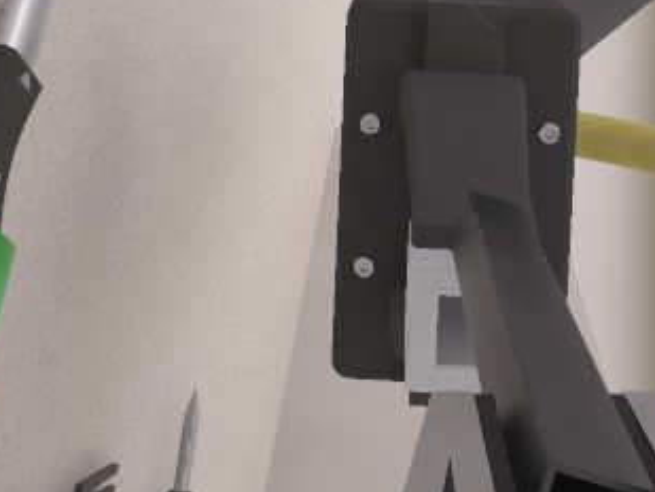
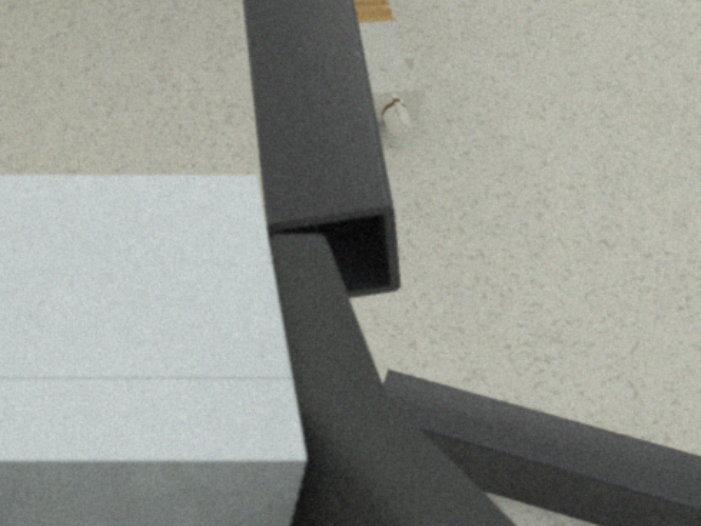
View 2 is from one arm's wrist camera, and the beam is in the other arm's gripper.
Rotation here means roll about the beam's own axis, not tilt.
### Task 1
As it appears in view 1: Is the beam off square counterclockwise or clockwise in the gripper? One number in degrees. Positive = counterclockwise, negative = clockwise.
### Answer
-17
